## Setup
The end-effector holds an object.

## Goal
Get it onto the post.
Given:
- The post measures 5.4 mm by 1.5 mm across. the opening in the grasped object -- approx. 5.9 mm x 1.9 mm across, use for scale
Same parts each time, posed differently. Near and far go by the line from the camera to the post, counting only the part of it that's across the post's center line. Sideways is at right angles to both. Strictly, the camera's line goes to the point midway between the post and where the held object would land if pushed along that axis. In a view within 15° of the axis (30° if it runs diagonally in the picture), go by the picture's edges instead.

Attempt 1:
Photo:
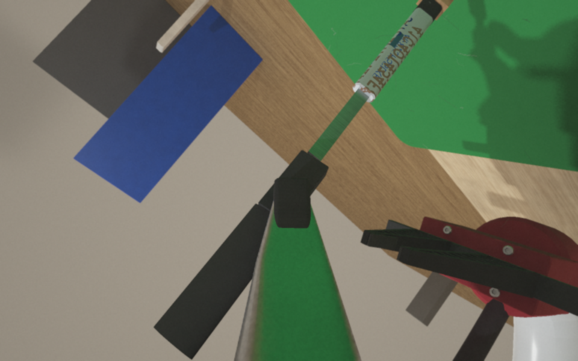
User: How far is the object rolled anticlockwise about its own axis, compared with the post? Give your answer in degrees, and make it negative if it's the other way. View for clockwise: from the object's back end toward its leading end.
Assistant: +13

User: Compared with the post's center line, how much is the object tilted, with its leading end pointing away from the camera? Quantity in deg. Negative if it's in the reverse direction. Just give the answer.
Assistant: 0

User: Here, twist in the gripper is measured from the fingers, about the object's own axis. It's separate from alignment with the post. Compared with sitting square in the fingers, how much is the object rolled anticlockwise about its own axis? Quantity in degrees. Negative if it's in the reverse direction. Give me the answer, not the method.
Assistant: 0

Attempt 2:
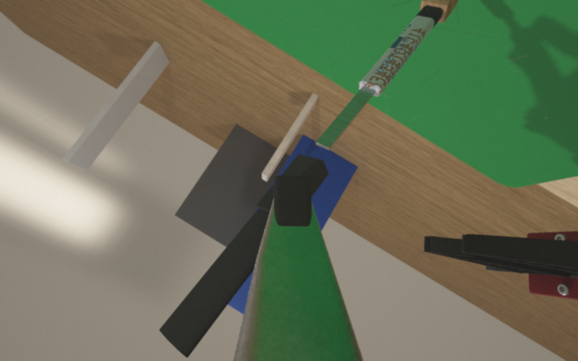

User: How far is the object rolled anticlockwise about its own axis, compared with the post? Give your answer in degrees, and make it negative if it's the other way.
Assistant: +16

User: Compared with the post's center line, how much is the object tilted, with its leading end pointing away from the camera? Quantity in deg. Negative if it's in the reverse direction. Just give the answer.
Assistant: -3

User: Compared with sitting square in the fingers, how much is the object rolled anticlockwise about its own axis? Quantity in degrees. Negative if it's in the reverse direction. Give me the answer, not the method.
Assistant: +31

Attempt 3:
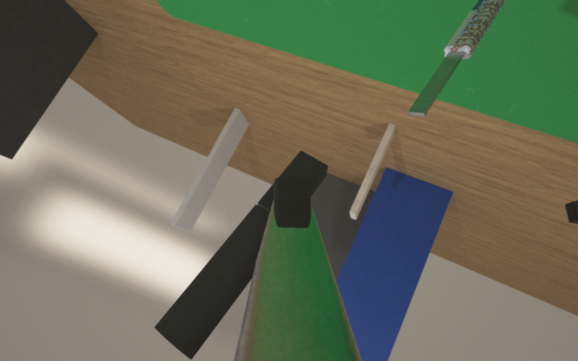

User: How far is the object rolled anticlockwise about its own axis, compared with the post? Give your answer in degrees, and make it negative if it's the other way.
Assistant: -27

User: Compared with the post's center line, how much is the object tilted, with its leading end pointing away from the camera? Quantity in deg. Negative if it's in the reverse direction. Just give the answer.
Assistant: 0

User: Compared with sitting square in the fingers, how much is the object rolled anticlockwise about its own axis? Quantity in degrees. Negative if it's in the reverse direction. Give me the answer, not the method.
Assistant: +6

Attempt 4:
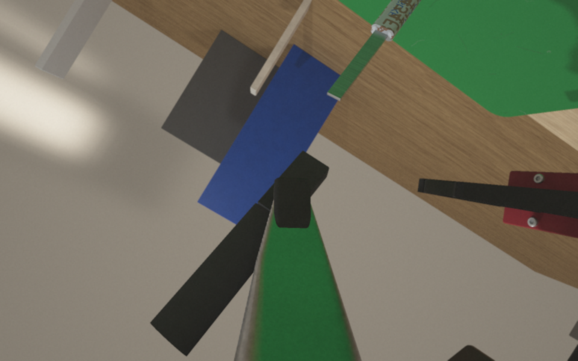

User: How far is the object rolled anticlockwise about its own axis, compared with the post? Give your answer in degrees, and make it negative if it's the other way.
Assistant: -3

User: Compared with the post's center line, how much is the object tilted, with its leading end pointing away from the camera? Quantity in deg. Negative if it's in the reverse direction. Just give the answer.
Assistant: +7

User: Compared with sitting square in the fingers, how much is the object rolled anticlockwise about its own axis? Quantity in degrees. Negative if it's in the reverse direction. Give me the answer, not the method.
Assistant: +3

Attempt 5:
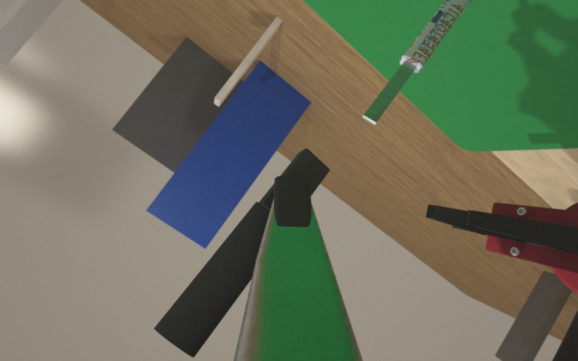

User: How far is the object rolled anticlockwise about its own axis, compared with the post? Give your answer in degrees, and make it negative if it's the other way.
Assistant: -22

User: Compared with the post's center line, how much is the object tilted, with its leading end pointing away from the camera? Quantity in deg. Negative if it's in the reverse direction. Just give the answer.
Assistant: -2

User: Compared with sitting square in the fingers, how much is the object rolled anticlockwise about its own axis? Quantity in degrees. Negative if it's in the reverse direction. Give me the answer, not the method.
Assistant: -23

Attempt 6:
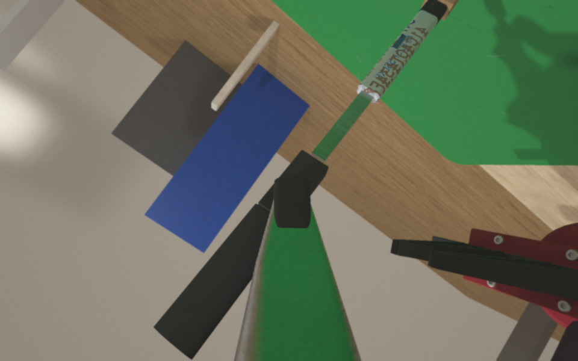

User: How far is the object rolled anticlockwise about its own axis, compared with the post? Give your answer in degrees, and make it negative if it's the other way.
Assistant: 0

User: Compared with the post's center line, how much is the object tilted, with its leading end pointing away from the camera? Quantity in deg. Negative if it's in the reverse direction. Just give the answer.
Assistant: 0

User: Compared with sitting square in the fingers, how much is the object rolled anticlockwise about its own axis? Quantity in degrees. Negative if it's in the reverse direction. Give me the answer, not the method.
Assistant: 0

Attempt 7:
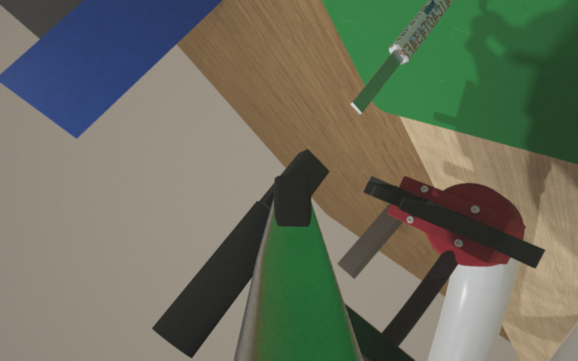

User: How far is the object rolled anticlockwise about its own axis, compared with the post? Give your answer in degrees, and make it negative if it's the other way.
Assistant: 0

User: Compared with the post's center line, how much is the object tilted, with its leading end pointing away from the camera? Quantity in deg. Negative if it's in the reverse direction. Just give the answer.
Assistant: 0

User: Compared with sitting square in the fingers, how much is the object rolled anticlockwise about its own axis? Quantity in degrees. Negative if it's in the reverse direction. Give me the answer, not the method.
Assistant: -26

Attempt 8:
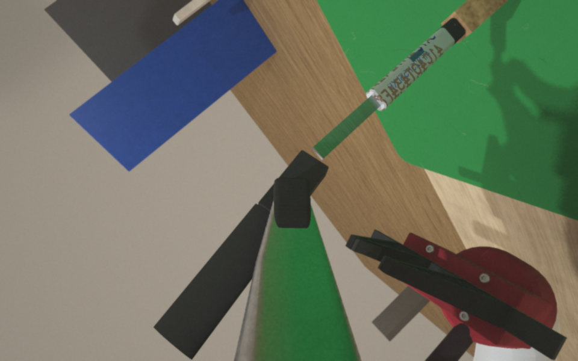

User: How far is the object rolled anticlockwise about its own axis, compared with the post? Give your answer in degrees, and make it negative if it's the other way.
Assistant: +19

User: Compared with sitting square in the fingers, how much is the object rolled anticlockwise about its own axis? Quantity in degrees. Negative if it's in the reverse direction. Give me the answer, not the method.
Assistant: 0
